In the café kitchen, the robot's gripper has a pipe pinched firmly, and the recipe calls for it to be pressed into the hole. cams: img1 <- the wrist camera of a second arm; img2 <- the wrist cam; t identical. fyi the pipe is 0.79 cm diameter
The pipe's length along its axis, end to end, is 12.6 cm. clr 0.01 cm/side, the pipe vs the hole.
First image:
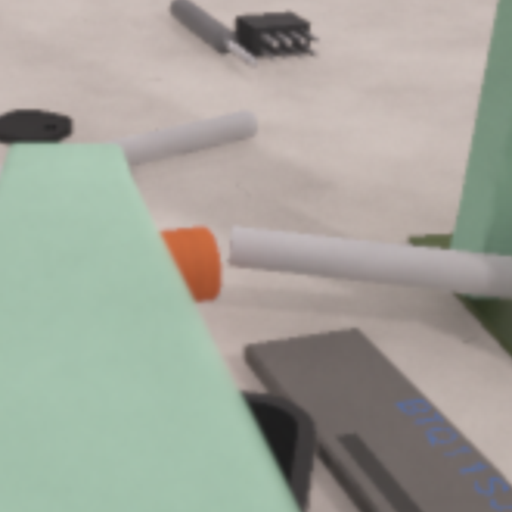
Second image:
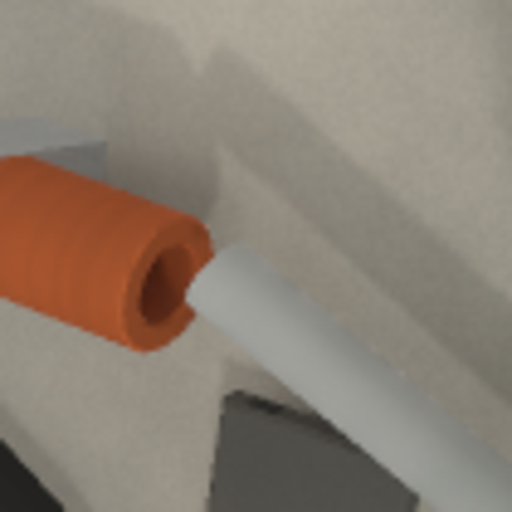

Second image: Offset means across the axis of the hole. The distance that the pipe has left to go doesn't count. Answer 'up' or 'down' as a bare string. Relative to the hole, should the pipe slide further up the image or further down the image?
down

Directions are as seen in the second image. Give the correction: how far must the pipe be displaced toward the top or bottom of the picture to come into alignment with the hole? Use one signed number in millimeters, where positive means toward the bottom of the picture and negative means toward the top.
+2.7 mm

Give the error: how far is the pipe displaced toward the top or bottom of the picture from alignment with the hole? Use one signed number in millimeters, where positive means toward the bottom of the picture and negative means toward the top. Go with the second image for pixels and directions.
-2.7 mm

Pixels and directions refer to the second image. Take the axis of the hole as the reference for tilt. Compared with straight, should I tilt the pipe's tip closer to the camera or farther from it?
Farther from the camera.

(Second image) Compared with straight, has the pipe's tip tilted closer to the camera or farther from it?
Closer to the camera.

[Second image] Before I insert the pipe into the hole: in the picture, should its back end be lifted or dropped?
Lifted

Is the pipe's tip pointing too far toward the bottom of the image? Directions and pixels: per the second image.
No

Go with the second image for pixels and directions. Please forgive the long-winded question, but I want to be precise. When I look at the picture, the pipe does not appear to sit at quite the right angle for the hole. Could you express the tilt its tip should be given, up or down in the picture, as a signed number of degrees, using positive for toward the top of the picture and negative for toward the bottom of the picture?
-19°

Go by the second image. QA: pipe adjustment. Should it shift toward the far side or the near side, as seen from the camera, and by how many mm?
Far side, 2.5 mm
